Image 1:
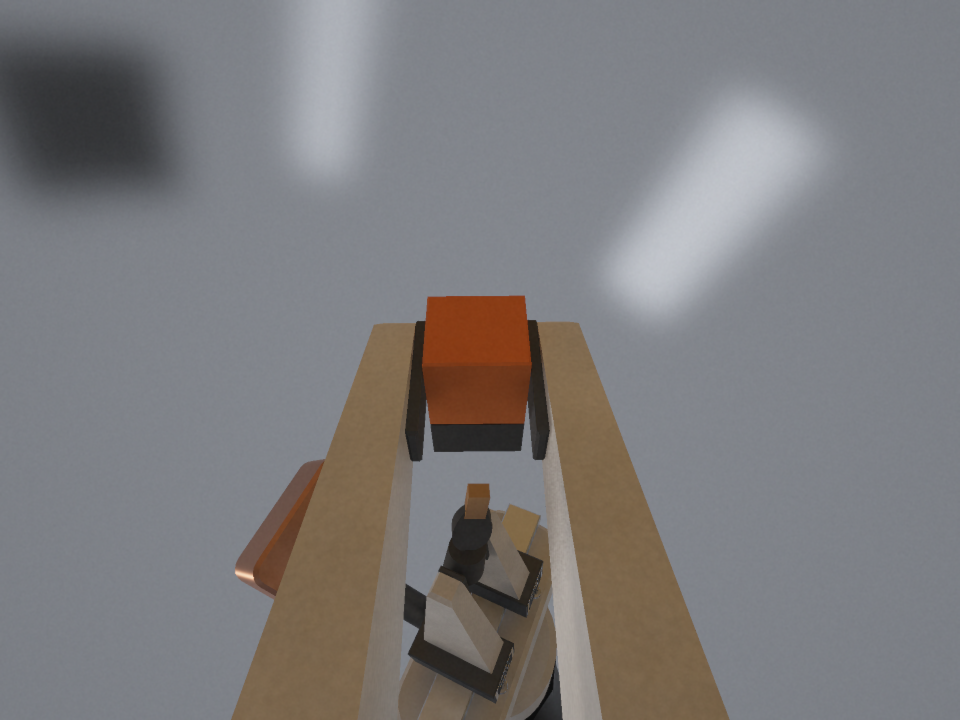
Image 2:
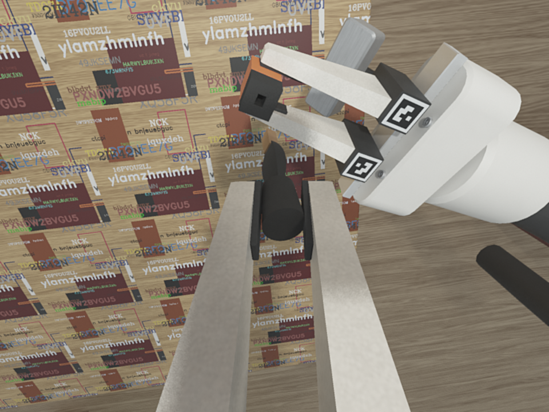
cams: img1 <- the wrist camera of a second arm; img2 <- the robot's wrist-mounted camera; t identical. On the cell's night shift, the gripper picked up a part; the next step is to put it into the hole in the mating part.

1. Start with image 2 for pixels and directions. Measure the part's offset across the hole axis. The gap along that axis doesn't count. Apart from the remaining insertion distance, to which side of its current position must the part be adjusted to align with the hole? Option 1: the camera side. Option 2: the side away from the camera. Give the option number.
1
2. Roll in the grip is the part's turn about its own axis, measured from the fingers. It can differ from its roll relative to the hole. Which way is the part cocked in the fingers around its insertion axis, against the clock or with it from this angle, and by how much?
With the clock, 26.9°
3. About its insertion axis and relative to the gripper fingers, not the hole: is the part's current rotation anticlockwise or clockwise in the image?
clockwise
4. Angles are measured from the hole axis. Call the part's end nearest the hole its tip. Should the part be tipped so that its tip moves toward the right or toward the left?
Its tip should move toward the right.
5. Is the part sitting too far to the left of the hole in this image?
No
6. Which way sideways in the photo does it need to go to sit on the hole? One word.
left
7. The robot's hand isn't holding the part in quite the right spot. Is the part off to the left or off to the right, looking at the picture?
It's off to the right.
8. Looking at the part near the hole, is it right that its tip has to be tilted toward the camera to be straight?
Yes
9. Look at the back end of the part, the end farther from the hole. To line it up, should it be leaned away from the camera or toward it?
Away
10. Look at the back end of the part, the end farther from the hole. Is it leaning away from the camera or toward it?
Toward it
